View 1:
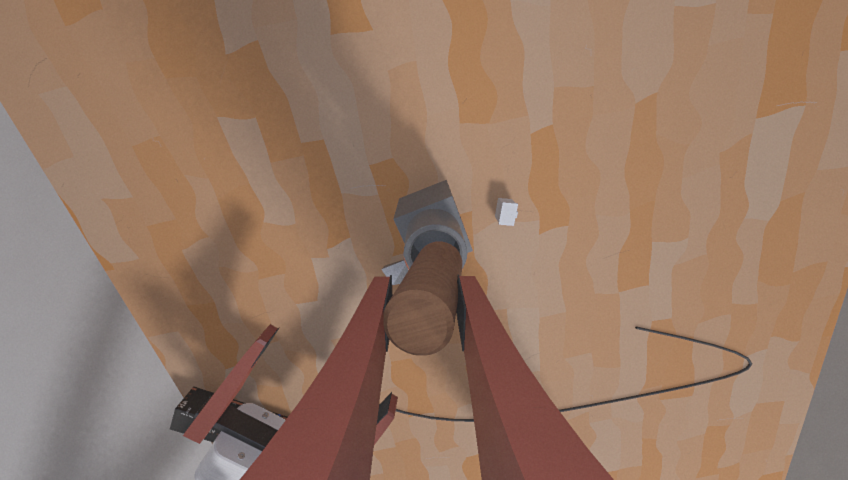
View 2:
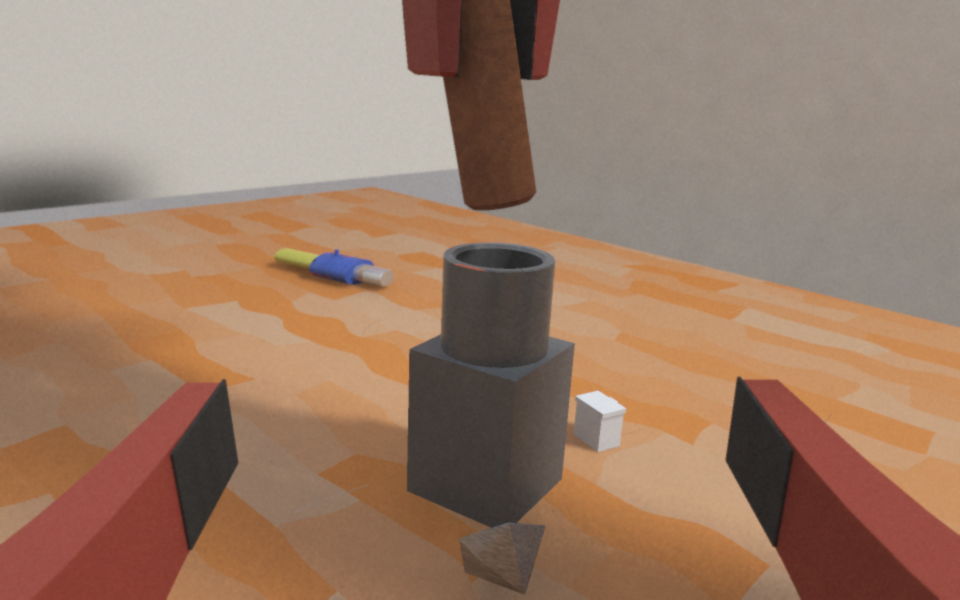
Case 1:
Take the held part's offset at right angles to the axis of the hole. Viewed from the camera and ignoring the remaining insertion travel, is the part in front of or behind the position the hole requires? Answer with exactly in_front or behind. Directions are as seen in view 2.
behind

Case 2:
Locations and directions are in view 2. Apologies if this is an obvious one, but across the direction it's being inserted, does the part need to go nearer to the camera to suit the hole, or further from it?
nearer

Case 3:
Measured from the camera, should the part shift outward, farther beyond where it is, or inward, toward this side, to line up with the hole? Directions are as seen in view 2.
Inward

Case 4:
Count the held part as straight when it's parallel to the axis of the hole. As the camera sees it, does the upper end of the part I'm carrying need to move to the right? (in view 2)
Yes

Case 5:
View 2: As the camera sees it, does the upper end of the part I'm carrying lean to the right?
No

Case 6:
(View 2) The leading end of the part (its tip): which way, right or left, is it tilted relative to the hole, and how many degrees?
Right, 12°
